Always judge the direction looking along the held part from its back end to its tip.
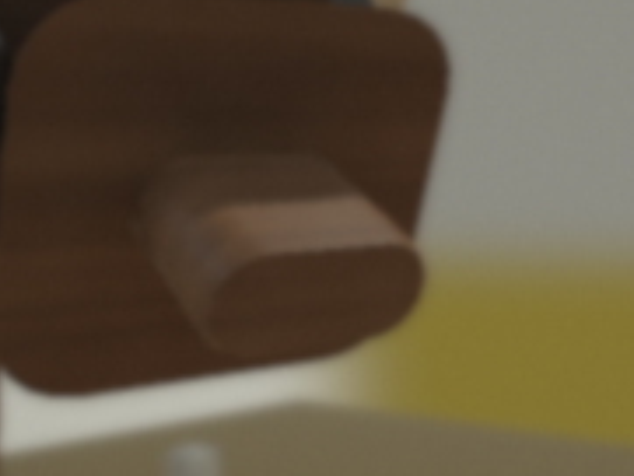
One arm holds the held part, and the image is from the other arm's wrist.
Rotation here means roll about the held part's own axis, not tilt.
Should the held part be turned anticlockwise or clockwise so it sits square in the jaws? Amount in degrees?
4° anticlockwise
